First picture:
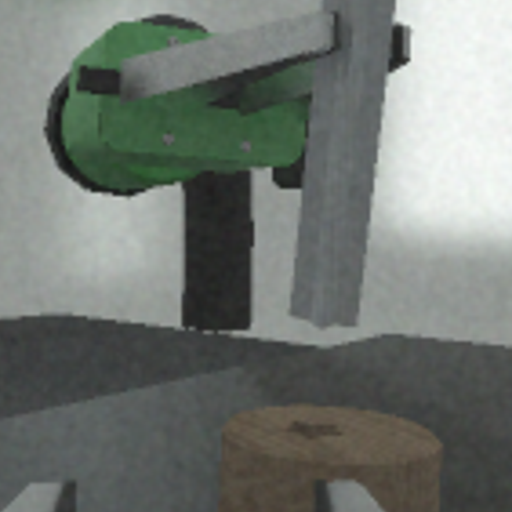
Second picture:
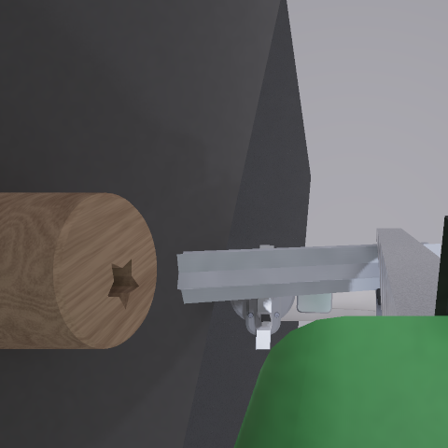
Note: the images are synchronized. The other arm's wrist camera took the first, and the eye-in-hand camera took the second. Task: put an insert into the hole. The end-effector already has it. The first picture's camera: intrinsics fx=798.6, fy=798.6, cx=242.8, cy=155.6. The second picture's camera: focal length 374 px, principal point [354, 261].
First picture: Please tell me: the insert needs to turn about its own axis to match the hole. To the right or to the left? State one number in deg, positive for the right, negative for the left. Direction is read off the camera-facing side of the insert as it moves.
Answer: 1
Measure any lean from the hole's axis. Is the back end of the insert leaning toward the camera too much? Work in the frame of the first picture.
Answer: Yes
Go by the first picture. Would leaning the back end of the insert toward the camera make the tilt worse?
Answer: Yes
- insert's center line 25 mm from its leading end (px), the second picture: [250, 272]
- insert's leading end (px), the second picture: [182, 275]
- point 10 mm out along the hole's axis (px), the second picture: [147, 282]
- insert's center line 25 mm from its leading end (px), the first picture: [333, 237]
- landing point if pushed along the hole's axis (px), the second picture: [102, 275]
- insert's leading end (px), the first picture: [324, 318]
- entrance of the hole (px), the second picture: [123, 282]
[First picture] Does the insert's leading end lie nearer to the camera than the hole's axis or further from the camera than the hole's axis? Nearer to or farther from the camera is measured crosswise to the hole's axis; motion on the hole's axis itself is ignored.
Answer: further
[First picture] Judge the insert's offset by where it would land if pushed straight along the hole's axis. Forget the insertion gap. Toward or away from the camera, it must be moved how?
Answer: Toward the camera
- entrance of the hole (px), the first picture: [312, 430]
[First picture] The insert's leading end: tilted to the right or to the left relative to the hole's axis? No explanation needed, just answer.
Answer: left
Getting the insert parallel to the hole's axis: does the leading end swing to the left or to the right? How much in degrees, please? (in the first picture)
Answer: right, 4°
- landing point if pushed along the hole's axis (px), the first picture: [320, 420]
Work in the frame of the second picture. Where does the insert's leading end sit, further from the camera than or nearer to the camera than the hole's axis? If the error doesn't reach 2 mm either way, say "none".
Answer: nearer
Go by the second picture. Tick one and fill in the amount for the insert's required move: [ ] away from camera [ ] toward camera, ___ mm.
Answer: Away from camera, 12.8 mm
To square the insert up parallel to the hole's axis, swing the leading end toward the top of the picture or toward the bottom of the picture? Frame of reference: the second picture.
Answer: up
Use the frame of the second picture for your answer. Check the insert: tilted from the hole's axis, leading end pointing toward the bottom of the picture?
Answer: yes
